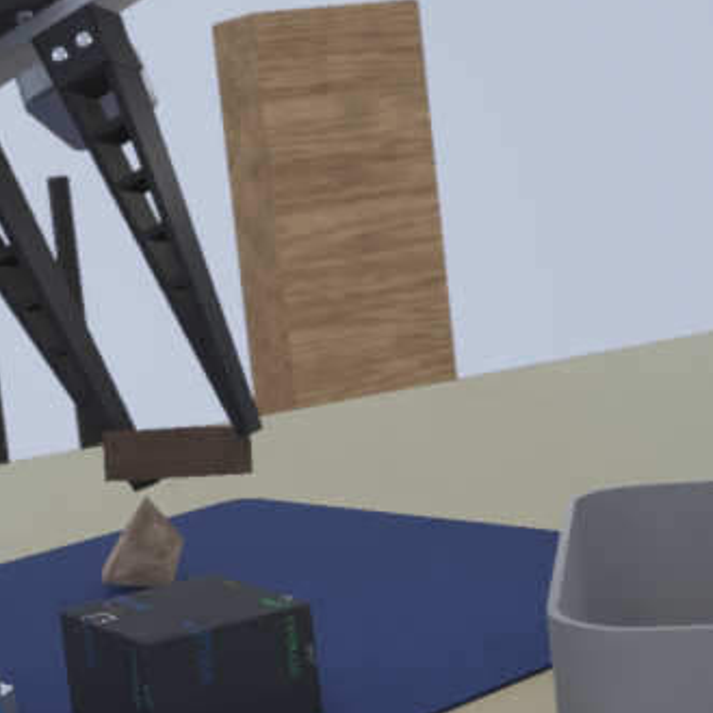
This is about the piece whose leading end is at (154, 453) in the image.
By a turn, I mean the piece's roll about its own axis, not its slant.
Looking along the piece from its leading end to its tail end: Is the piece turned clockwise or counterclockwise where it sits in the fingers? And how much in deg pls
Clockwise, 23 deg
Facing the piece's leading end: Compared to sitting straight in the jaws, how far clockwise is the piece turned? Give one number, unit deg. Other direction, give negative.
+23
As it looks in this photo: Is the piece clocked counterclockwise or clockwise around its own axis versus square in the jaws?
Clockwise
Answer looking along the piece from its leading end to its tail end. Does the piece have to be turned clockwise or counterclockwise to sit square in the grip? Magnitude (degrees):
Counterclockwise, 23 deg
